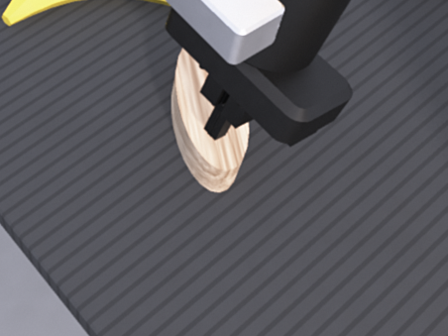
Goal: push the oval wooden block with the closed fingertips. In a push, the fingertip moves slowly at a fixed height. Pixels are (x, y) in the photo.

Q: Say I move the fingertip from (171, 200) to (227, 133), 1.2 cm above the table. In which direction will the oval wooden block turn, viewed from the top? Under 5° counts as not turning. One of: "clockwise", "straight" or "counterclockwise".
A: counterclockwise
